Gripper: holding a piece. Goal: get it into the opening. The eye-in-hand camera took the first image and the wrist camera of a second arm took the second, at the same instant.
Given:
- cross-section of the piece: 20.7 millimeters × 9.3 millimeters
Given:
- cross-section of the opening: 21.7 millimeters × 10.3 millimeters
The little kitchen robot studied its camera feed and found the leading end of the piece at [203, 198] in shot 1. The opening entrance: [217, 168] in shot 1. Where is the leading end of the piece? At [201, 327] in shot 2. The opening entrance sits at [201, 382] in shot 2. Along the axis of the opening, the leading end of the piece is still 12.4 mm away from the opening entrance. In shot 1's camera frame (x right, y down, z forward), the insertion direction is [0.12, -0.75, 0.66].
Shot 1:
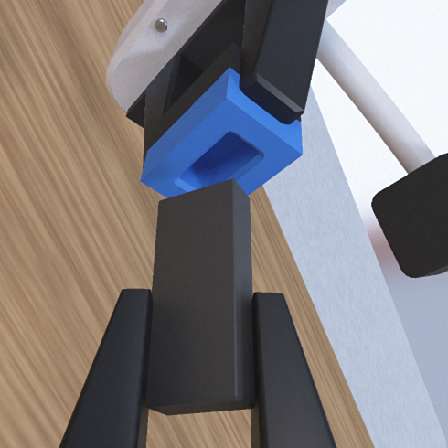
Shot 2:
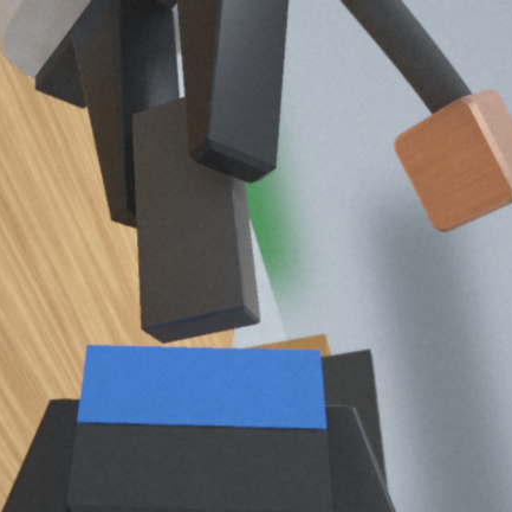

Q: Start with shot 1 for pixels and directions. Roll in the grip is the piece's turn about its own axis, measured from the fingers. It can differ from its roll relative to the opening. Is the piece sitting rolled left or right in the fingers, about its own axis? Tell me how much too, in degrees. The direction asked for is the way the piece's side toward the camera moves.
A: Left, 29°

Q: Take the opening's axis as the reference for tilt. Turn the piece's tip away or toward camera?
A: away

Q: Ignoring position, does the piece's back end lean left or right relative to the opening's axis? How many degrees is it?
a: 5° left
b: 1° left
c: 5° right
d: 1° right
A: c

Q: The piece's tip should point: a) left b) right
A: b

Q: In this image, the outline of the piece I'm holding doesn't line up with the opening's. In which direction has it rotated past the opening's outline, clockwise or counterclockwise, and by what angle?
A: Clockwise, 23°.

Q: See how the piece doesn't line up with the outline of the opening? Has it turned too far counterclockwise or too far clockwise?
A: clockwise

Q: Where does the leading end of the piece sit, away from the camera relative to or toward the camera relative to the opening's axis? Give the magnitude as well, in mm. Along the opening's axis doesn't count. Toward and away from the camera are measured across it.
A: Toward, 1.2 mm

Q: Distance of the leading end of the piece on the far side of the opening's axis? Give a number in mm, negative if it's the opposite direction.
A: -1.2
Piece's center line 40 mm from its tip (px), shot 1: [199, 360]
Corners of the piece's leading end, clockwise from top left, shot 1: [160, 200], [232, 178], [247, 196], [178, 215]
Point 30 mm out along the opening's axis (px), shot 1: [207, 259]
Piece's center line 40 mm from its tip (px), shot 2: [187, 147]
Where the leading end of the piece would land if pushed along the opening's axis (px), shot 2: [199, 389]
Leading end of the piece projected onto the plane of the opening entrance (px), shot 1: [208, 164]
